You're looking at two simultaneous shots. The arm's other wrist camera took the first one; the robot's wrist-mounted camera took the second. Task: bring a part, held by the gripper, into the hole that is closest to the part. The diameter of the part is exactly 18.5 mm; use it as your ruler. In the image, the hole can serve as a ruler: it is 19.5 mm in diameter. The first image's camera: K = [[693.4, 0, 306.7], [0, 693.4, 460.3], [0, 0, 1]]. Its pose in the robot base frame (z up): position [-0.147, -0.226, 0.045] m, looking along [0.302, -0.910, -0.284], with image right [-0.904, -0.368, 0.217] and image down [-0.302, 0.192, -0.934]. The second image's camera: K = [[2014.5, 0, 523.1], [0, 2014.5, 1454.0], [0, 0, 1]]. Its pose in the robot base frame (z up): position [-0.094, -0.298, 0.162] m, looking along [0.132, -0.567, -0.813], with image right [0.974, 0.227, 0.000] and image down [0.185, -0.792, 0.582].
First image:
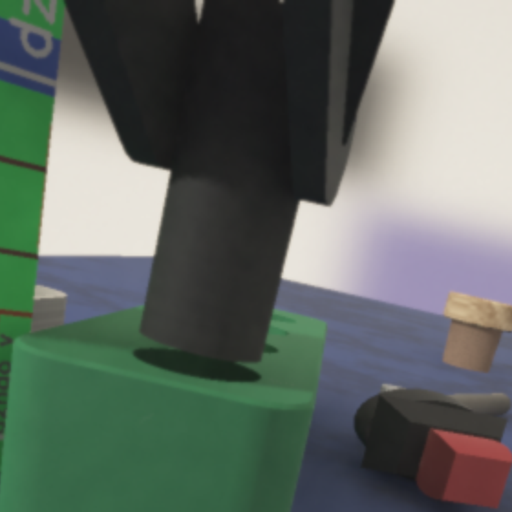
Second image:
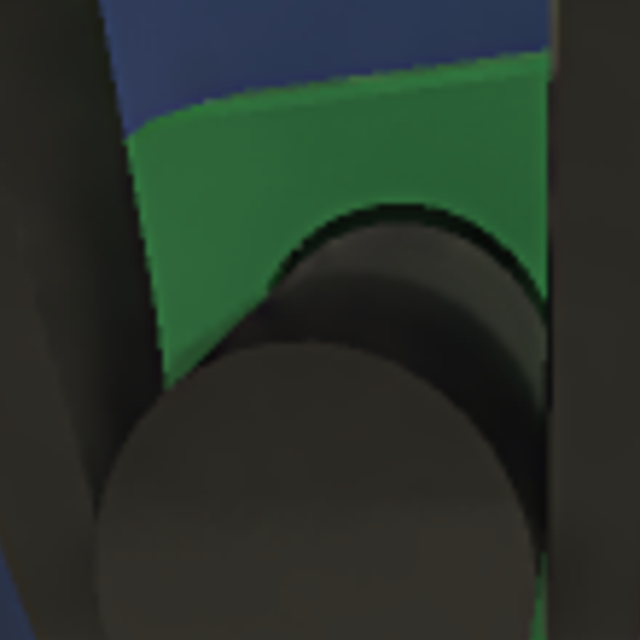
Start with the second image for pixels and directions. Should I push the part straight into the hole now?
Not yet. Swing the part's tail end 2° right, pivoting on its tip. Then push it straight in.
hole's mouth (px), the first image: [198, 364]
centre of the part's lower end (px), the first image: [201, 344]
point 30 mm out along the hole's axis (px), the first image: [235, 152]
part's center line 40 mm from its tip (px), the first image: [265, 54]
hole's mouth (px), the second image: [405, 391]
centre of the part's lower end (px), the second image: [404, 404]
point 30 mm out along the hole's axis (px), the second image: [375, 486]
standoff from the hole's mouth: 3 mm
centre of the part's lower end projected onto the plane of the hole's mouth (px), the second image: [406, 397]
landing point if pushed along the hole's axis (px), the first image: [198, 364]
